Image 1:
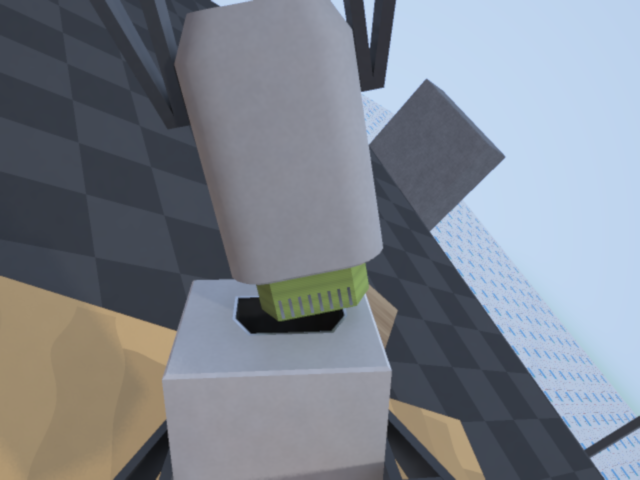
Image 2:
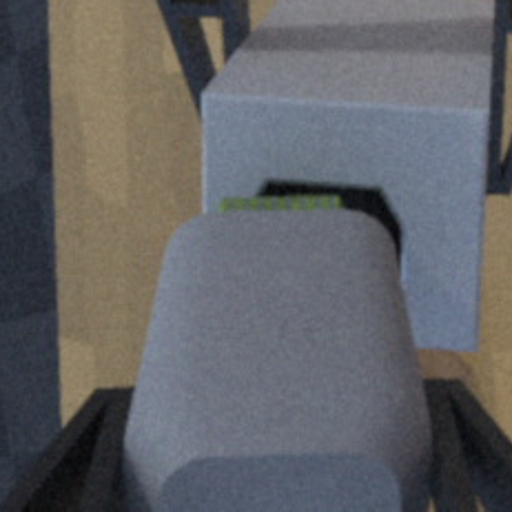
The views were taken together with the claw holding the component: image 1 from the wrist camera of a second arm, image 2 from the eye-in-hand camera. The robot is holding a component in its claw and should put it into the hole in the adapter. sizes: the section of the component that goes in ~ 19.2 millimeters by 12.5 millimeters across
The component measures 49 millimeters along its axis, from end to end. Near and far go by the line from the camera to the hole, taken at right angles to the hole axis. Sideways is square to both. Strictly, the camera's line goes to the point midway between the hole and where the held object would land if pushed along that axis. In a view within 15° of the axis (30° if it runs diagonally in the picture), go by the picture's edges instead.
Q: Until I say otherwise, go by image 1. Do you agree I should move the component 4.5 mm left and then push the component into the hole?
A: Not yet. Tilt the component's rear end 11° right, pivoting on its leading end. Then make that move, and push it straight in.
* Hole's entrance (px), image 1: (290, 313)
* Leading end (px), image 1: (315, 296)
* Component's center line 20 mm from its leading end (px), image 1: (293, 191)
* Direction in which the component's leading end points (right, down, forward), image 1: [0.17, 0.91, 0.39]
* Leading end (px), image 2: (280, 244)
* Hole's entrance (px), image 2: (322, 234)
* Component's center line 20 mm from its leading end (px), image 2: (280, 332)
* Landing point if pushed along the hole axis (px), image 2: (286, 232)
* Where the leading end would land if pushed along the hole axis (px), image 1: (315, 312)

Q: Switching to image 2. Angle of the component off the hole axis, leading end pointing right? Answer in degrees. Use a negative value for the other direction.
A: -10

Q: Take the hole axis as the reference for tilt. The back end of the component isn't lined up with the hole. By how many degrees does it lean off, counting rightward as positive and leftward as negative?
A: +10°
